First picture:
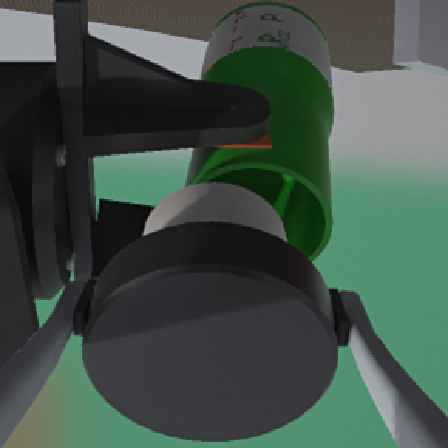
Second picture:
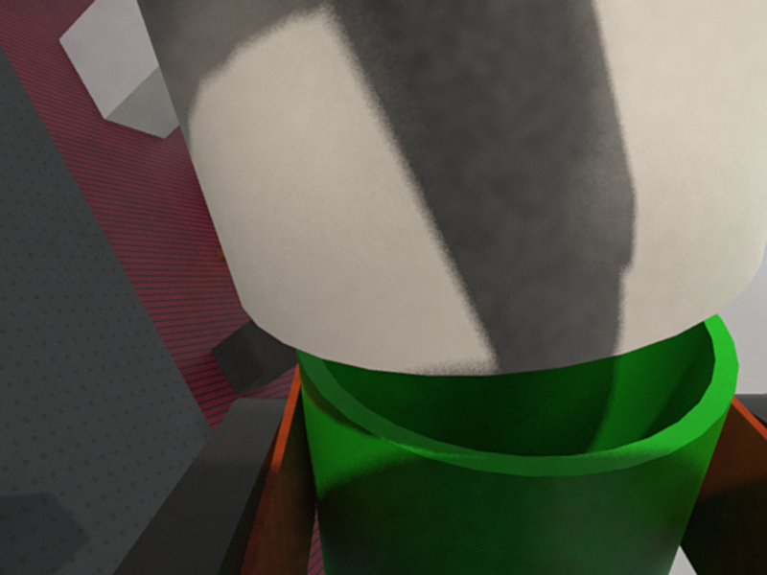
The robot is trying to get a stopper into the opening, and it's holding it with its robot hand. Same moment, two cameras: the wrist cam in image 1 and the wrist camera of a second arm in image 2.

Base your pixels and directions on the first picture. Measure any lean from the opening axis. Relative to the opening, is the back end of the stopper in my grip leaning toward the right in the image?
Yes

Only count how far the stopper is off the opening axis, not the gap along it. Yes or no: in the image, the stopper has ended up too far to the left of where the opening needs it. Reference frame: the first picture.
Yes

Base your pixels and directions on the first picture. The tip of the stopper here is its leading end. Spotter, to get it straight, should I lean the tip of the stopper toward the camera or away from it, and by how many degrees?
Toward the camera, 7°

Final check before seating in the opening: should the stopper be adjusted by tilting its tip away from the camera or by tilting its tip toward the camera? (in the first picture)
It should be adjusted by tilting its tip 7° toward the camera.

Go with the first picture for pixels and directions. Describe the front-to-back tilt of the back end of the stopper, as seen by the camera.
Leaning toward the camera

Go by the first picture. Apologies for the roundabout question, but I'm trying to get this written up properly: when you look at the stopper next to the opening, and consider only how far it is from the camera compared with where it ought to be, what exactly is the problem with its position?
It's too close to the camera

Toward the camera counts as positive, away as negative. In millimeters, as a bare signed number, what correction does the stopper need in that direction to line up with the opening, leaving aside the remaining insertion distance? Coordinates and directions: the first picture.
-4.3
